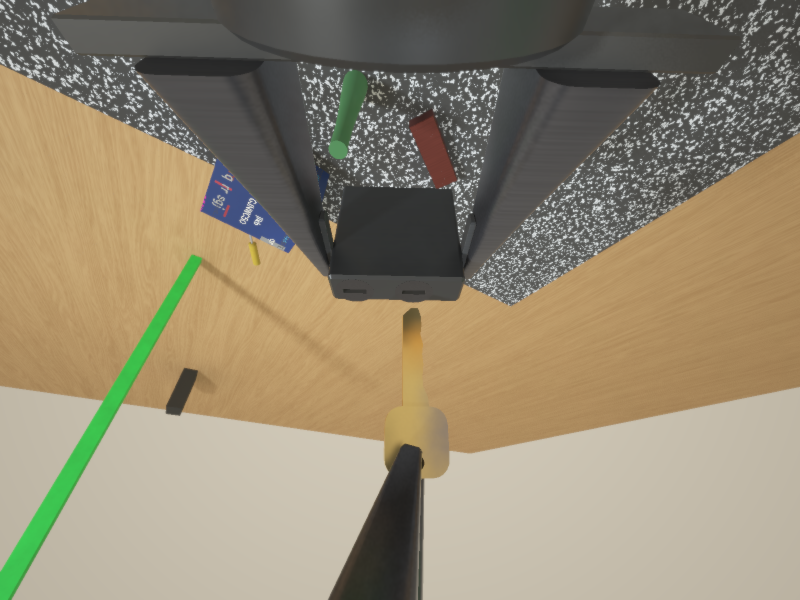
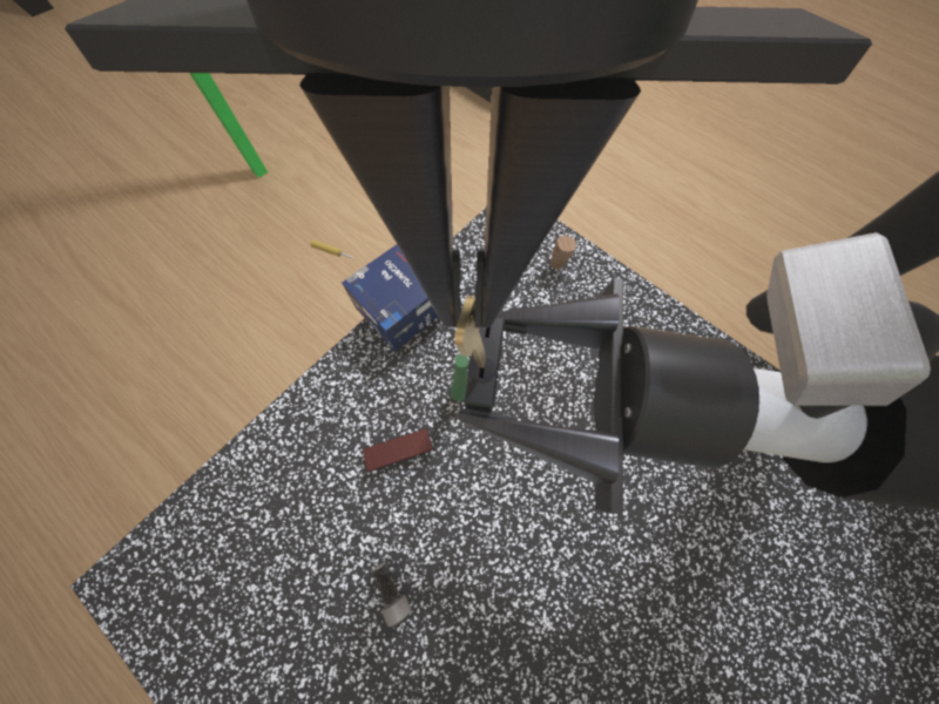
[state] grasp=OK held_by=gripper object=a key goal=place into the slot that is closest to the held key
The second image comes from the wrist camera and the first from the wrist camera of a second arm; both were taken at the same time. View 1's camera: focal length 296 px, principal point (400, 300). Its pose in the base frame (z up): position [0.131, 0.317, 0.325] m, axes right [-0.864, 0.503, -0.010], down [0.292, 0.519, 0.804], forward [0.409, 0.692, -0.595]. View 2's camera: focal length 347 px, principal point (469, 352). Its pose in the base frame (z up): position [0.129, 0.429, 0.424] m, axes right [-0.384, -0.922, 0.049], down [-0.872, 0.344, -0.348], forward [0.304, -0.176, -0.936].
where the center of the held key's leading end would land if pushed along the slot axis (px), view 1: (413, 292)

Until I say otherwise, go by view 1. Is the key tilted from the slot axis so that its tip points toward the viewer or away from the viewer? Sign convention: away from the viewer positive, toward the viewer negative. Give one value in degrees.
-8.5

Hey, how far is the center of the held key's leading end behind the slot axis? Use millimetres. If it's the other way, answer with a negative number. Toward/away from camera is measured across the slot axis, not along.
0.0
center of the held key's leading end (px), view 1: (414, 309)
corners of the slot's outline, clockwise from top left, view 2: (480, 361), (485, 362), (483, 378), (478, 377)
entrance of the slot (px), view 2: (482, 369)
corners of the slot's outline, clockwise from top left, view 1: (402, 290), (425, 290), (425, 294), (402, 293)
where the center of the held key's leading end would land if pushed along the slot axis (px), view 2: (482, 369)
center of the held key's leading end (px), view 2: (482, 365)
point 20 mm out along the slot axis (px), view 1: (414, 340)

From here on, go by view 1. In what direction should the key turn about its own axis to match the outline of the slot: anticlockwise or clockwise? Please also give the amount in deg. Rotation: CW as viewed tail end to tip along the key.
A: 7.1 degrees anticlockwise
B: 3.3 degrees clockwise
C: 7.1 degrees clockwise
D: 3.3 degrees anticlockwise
A

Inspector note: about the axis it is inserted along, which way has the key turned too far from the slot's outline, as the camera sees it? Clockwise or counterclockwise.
clockwise
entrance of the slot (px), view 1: (413, 292)
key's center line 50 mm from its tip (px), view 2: (466, 319)
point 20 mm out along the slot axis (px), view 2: (483, 356)

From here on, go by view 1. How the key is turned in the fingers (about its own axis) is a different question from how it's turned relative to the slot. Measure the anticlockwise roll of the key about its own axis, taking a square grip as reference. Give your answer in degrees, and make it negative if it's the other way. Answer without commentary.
-15.4

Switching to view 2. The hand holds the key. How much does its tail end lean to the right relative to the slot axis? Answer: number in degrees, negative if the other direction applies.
-8.5

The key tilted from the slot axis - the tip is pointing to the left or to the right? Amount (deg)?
right, 8.5 degrees
